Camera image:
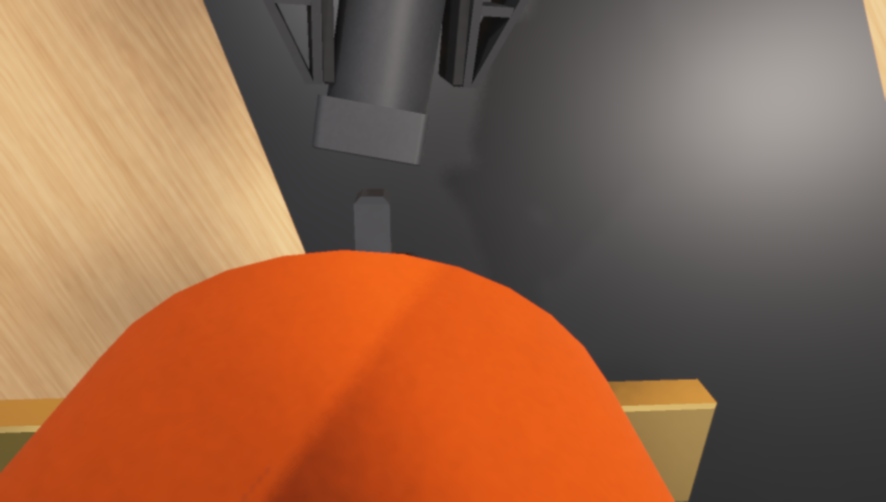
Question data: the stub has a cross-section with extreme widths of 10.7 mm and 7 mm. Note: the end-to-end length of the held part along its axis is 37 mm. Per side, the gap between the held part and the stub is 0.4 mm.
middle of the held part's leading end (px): (370, 152)
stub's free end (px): (372, 192)
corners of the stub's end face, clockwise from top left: (363, 188), (384, 188), (383, 196), (360, 196)
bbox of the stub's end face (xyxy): [360, 188, 384, 196]
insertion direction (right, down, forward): [-0.01, 0.95, 0.30]
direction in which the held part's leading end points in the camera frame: [-0.18, 0.96, 0.23]
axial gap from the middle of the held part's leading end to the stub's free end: 9 mm
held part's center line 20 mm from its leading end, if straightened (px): (367, 35)
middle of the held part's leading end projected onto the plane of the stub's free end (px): (371, 203)
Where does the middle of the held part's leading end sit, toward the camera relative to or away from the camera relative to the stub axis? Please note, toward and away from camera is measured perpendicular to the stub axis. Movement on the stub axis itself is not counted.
toward
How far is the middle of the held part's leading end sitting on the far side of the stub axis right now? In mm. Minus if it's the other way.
-10
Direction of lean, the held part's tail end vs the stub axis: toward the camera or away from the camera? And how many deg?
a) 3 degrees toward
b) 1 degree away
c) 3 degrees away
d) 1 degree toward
c
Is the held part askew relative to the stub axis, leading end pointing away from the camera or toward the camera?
toward
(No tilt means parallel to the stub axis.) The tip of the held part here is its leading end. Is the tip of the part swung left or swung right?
It's swung left.
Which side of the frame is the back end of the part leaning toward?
Right
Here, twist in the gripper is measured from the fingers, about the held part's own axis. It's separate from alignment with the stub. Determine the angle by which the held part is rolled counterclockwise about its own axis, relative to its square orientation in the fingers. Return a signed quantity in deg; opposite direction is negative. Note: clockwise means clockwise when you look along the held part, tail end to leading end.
-13
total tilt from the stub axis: 10 degrees
